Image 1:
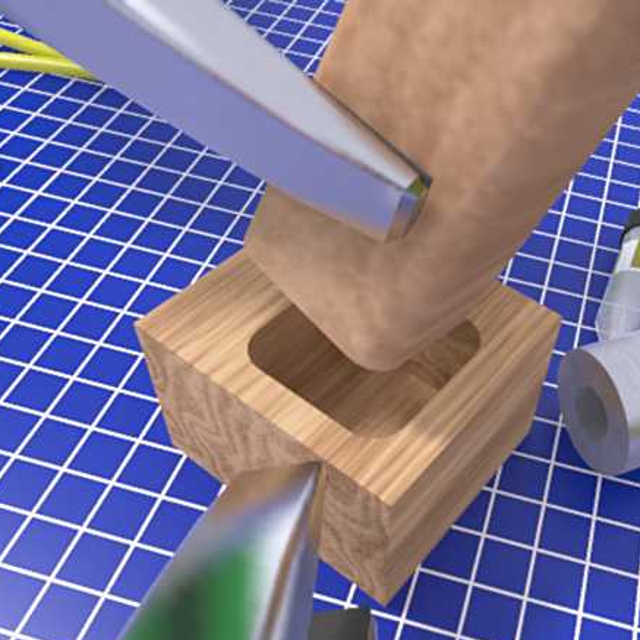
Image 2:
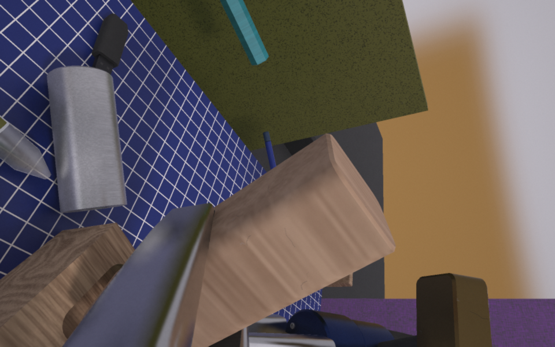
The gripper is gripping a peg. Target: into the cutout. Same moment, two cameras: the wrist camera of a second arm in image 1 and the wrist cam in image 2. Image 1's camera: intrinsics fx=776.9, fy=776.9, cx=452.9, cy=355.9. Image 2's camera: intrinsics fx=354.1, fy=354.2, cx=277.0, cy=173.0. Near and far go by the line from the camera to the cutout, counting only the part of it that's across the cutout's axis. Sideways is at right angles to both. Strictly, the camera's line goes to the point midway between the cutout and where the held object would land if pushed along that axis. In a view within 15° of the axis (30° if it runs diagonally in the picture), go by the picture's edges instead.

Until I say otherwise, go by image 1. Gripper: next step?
Tilt the peg's tail end 23° to the left, pivoting on its tip. Move the peg 1 mm to the right and 3 mm toward the viewer. Then slide it straight in.
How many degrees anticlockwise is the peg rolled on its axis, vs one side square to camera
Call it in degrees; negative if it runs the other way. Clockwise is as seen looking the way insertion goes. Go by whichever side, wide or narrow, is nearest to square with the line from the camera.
-21
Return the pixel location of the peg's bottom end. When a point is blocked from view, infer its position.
(362, 278)
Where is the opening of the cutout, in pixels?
(366, 342)
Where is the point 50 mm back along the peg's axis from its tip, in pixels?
(477, 87)
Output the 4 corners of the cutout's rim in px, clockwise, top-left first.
(231, 350), (356, 253), (494, 334), (379, 452)
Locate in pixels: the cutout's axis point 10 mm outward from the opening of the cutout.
(367, 312)
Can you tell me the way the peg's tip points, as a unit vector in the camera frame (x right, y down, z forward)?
[-0.48, 0.60, 0.64]
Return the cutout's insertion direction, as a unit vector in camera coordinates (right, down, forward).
[-0.09, 0.65, 0.76]
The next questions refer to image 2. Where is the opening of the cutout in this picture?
(114, 317)
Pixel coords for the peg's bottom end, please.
(131, 321)
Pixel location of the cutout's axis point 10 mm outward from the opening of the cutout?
(127, 318)
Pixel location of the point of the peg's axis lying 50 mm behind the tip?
(209, 275)
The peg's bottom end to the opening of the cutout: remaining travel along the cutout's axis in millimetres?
17 mm
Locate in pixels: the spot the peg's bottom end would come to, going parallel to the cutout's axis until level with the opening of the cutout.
(108, 320)
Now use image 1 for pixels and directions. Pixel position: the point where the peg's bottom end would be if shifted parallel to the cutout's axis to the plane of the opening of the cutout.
(362, 331)
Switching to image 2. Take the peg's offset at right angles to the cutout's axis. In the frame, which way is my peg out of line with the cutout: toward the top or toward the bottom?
bottom
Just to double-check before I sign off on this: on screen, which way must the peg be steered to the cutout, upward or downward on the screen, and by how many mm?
Upward, 1 mm
